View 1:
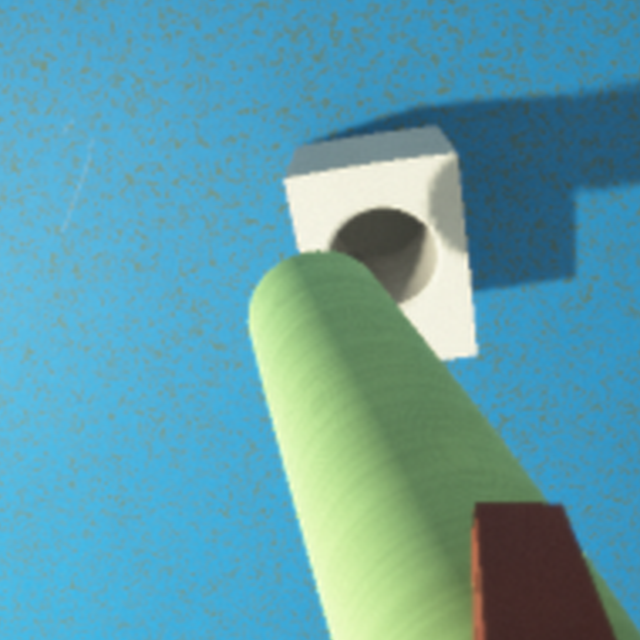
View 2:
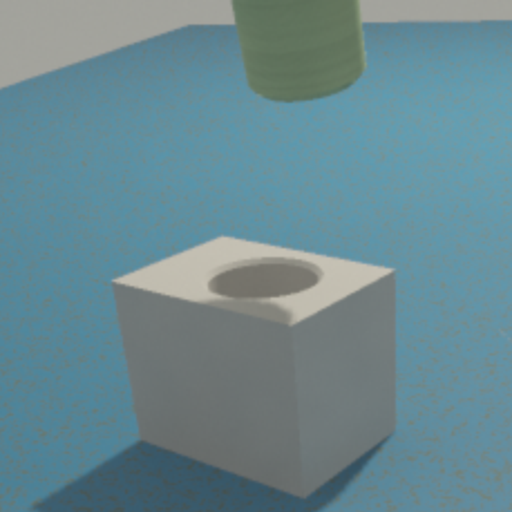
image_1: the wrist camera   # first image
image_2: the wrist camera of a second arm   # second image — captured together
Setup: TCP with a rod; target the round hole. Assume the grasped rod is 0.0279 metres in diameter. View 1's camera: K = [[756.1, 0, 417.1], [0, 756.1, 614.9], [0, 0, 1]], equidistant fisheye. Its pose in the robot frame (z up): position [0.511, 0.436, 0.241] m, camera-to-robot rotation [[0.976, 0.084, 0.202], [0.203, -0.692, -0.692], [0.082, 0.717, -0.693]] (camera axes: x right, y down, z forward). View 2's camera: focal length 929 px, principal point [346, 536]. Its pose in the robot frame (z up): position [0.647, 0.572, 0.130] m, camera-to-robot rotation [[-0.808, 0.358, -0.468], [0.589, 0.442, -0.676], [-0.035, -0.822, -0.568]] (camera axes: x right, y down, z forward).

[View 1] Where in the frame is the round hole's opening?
[383, 259]
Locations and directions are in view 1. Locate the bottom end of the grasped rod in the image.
[315, 311]
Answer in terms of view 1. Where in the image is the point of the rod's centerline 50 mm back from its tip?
[369, 419]
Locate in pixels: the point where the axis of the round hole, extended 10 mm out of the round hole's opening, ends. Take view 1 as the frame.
[385, 272]
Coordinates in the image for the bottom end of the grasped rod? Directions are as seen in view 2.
[307, 81]
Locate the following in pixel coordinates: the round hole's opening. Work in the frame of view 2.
[262, 276]
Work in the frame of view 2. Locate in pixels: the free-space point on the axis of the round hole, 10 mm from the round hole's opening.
[259, 236]
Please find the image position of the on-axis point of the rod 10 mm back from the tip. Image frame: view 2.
[300, 35]
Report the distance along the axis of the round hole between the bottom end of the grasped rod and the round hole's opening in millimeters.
42.6 mm
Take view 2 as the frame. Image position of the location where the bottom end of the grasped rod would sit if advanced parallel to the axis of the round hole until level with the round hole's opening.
[317, 263]
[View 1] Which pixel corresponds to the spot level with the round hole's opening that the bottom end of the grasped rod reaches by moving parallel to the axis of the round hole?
[321, 248]
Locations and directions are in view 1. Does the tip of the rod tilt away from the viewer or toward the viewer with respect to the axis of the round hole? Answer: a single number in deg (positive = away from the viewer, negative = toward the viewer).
3
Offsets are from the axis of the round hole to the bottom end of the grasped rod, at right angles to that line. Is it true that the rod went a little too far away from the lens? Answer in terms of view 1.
No
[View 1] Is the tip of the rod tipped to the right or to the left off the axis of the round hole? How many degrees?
Left, 11 deg
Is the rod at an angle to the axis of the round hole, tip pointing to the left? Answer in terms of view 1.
Yes
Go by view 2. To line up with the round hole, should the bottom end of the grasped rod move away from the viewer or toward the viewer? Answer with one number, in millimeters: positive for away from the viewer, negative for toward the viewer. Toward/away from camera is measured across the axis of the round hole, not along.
-8.1
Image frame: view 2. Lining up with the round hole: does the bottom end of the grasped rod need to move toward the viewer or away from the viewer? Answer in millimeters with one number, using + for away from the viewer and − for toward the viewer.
-8.1
